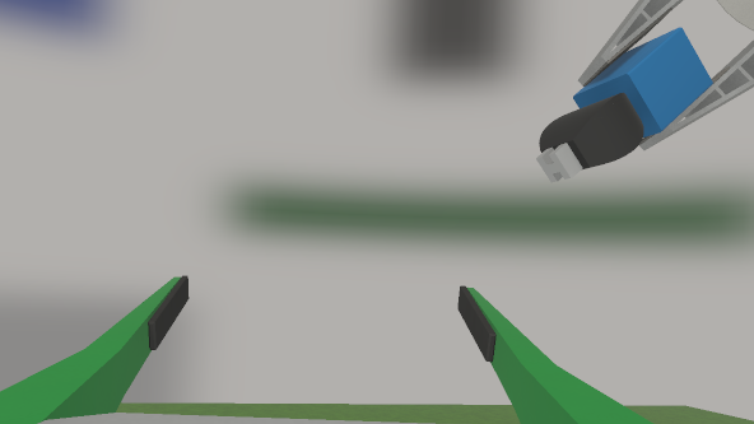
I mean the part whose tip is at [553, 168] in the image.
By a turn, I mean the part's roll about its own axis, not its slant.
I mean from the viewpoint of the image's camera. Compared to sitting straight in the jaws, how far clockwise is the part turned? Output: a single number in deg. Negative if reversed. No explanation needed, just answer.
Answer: 16
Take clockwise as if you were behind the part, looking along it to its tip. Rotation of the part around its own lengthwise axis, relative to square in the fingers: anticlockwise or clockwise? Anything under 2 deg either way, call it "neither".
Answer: anticlockwise
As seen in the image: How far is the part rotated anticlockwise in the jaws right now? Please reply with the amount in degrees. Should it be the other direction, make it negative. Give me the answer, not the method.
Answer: -16
